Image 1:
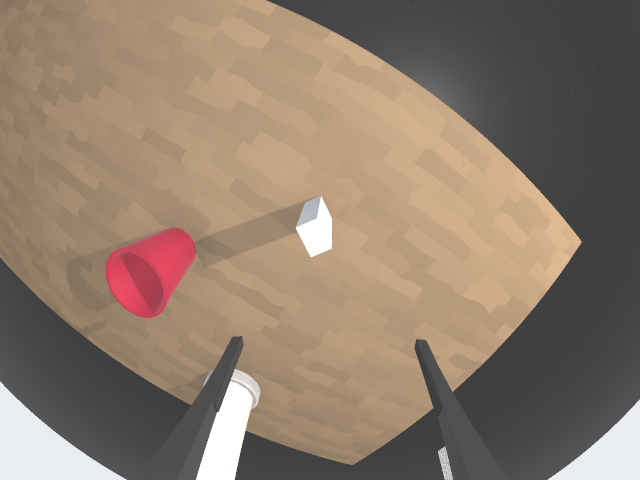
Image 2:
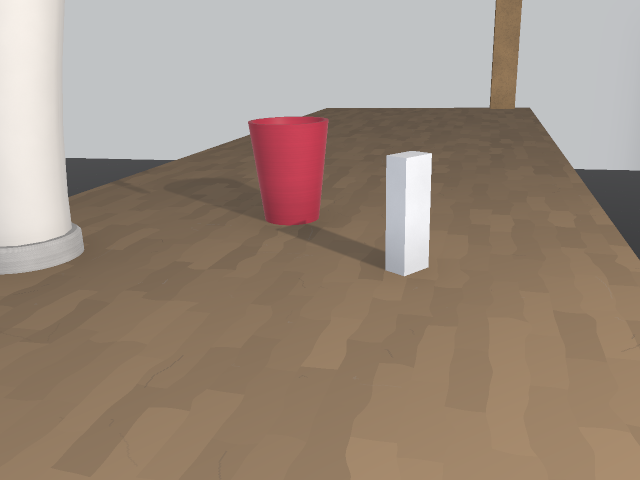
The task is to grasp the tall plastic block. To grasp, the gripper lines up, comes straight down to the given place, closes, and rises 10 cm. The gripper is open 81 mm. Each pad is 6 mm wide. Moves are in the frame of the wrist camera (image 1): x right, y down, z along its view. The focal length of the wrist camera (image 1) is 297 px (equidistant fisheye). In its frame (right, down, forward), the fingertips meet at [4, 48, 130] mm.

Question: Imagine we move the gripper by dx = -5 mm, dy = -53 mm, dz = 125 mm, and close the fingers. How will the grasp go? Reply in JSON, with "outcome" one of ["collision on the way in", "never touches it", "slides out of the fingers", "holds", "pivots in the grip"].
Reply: {"outcome": "holds"}
